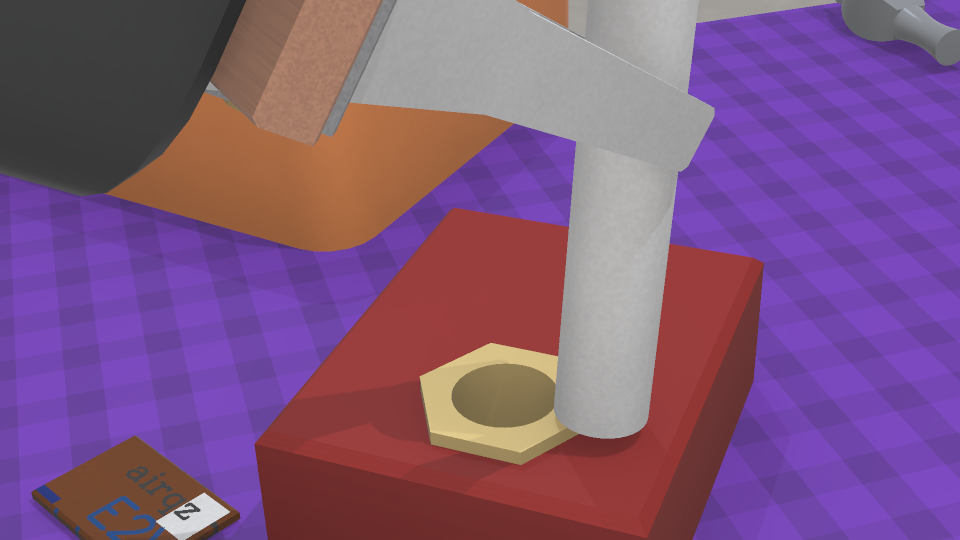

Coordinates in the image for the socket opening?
[504, 394]
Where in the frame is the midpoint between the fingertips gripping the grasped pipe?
[662, 118]
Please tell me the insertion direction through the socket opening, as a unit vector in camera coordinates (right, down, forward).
[0.03, 0.86, 0.51]
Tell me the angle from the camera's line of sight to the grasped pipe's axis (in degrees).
57 degrees
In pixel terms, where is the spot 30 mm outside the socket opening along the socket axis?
[501, 229]
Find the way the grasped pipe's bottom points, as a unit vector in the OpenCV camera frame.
[-0.04, 0.89, 0.46]
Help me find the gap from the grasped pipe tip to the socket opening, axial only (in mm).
0.8 mm
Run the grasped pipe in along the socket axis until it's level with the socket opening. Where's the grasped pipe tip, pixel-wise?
[600, 415]
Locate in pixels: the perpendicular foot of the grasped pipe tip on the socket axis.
[504, 390]
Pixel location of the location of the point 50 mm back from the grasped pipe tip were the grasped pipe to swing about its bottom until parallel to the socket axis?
[606, 114]
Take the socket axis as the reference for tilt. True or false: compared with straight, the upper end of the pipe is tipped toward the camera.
False
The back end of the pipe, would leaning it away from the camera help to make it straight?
No
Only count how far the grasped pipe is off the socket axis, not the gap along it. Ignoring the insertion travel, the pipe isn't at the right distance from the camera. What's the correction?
Move it farther from the camera.
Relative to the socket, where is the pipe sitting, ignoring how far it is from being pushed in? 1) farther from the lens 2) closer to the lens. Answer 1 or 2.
2
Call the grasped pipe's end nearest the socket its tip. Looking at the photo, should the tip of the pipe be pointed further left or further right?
It should be pointed further right.
